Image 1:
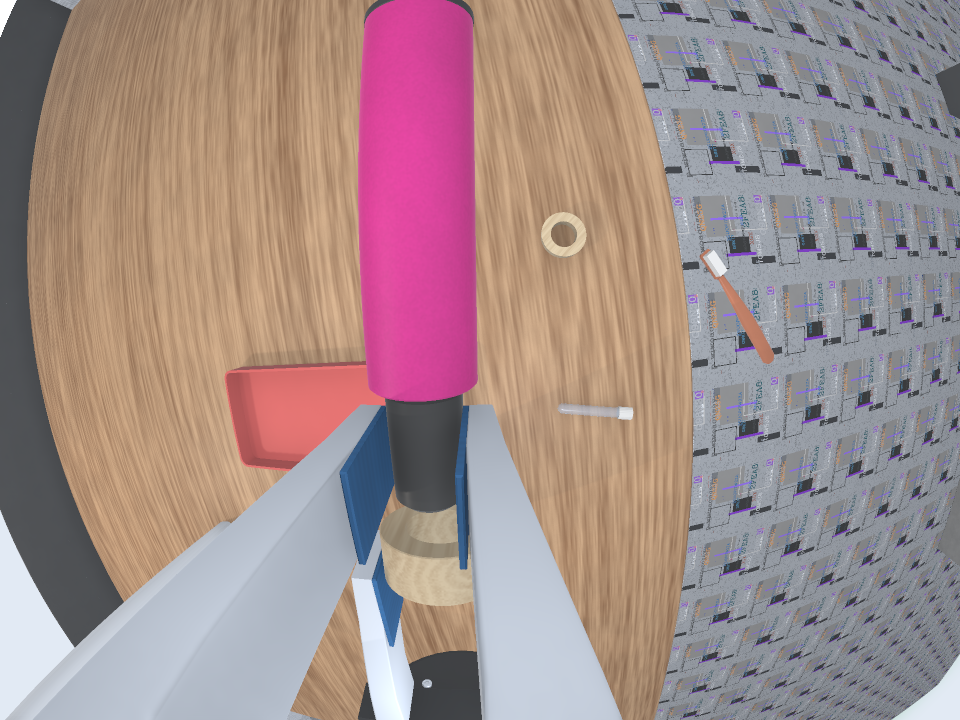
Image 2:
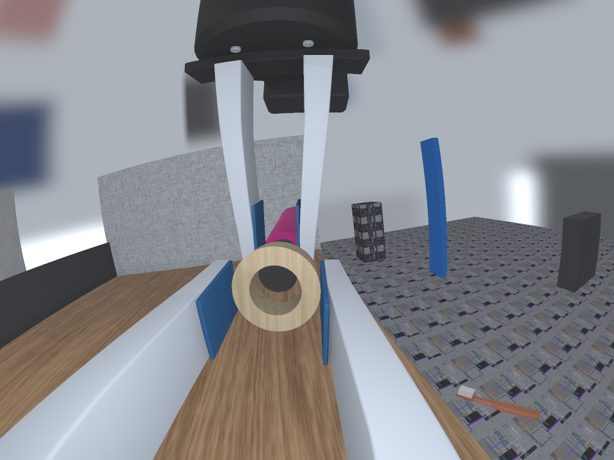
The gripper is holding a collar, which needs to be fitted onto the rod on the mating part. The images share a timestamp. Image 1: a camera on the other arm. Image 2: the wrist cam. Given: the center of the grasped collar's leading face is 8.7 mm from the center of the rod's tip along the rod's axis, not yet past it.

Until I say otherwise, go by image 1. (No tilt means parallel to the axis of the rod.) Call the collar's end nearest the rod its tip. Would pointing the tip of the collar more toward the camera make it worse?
No
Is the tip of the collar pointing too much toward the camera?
No
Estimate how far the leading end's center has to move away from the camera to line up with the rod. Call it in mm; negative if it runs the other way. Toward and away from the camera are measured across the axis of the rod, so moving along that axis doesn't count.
2
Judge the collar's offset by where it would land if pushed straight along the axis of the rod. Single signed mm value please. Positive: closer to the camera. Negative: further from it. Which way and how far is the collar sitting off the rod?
2
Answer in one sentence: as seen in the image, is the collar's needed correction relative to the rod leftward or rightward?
Its needed correction is leftward.
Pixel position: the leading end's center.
[441, 525]
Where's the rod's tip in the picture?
[431, 496]
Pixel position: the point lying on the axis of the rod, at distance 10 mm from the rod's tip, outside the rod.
[433, 524]
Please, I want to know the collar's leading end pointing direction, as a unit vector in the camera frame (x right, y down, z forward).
[-0.01, -1.00, -0.08]
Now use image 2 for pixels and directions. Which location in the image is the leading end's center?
[280, 280]
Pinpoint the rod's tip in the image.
[277, 276]
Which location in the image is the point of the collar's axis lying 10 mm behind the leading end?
[277, 286]
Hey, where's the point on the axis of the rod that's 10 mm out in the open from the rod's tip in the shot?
[274, 285]
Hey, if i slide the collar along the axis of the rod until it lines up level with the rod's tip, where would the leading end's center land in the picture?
[282, 272]
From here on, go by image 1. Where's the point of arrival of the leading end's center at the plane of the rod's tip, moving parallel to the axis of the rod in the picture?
[439, 500]
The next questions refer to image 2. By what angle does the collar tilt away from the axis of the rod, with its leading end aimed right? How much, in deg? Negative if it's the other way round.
3
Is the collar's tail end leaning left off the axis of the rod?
yes
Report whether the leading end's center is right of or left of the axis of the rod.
right
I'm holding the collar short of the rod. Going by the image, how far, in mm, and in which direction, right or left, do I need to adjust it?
2 mm, left
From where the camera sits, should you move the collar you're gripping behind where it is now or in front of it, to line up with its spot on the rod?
Behind
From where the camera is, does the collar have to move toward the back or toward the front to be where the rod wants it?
back
